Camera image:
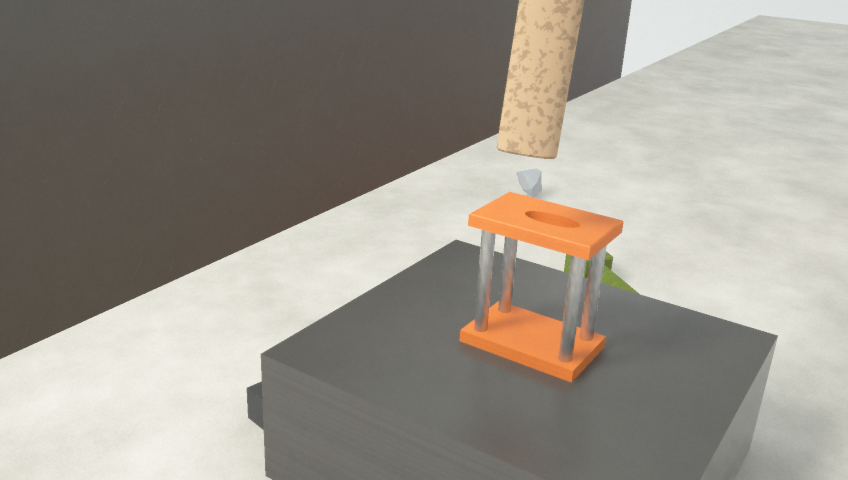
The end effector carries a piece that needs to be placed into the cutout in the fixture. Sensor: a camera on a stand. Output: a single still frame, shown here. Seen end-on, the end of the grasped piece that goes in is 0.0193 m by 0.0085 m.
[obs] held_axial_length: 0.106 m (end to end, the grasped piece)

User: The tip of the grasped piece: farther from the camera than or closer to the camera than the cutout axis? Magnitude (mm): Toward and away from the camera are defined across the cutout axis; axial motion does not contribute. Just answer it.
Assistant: Closer, 14.9 mm

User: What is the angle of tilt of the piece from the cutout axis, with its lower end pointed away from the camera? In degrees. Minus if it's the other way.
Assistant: -7.5

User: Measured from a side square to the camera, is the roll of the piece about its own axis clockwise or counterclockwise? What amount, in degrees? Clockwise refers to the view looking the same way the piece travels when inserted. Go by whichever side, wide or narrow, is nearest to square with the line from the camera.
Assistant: Clockwise, 2.8°

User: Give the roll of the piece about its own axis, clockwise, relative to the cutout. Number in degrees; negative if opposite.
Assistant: -21.8

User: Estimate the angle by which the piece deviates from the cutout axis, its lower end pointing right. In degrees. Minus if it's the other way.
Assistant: -3.5

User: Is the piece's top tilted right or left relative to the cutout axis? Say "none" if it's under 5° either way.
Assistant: none

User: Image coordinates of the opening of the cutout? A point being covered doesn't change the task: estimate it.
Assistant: (552, 219)

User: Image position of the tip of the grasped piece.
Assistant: (526, 154)

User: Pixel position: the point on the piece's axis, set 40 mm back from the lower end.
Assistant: (547, 25)

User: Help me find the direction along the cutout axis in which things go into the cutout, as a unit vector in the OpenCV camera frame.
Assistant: [-0.05, 0.92, 0.40]

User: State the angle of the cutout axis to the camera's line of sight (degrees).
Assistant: 68.8°

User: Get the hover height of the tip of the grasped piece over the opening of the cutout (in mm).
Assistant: 26.8 mm

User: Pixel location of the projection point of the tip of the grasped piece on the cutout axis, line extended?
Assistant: (560, 144)

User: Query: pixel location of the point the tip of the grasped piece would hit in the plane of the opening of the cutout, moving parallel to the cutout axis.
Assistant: (518, 232)
